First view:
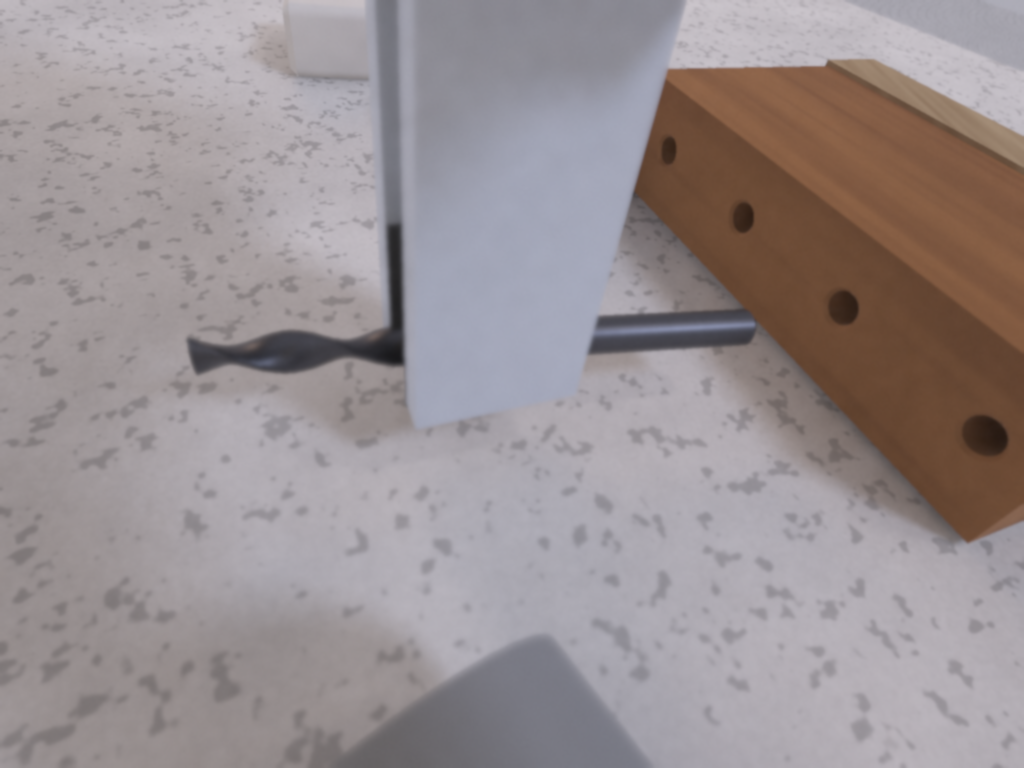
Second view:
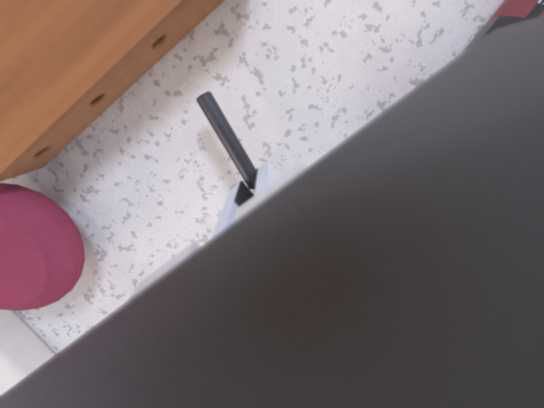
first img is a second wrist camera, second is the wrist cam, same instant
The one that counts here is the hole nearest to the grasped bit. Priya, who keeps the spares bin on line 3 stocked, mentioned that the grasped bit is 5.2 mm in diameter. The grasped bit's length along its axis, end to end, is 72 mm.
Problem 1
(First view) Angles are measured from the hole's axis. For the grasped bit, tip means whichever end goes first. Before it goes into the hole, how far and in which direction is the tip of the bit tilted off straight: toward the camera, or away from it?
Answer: 5° toward the camera

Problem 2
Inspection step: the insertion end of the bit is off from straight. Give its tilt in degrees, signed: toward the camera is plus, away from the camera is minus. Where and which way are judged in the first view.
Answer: 5°

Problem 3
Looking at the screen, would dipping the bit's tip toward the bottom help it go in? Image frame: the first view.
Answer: No

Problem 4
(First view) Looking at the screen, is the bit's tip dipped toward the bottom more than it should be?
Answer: Yes
